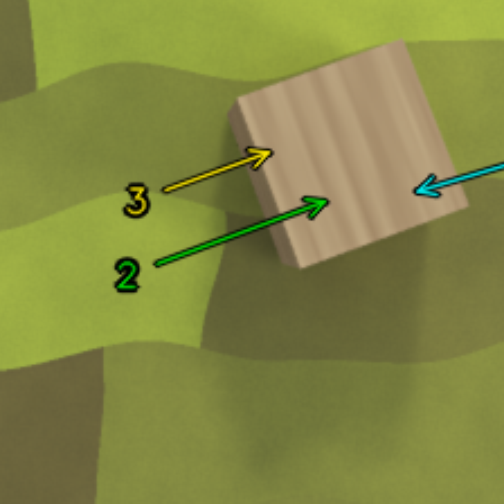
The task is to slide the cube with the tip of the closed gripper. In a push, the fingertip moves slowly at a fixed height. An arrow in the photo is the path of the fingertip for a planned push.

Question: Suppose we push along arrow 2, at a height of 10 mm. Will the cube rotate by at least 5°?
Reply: Yes.

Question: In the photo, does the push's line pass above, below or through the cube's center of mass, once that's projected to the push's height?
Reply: Below it

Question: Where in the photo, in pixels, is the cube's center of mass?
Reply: [339, 156]

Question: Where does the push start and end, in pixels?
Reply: From [156, 263] to [324, 201]
